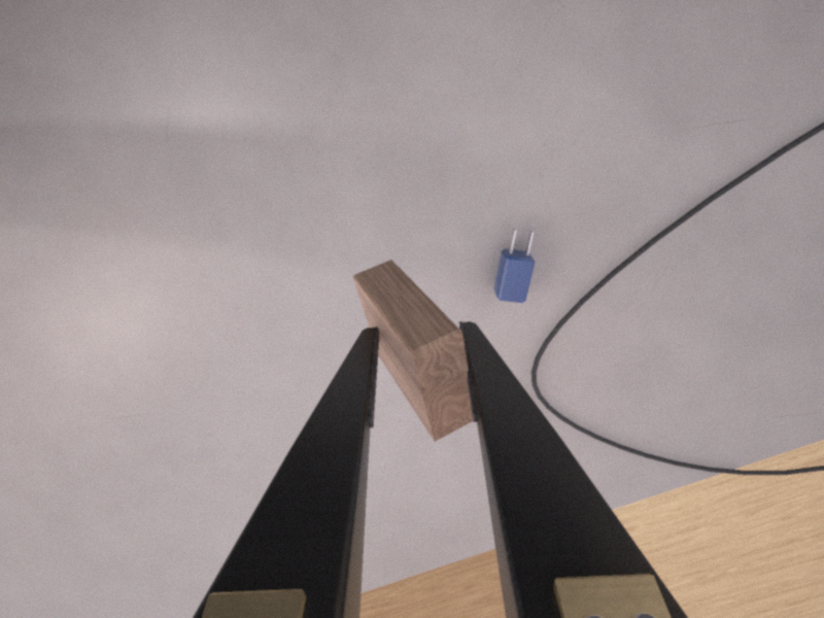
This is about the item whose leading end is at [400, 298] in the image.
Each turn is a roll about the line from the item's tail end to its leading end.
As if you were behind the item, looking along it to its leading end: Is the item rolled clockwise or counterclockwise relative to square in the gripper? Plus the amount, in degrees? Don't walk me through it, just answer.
24.8° clockwise
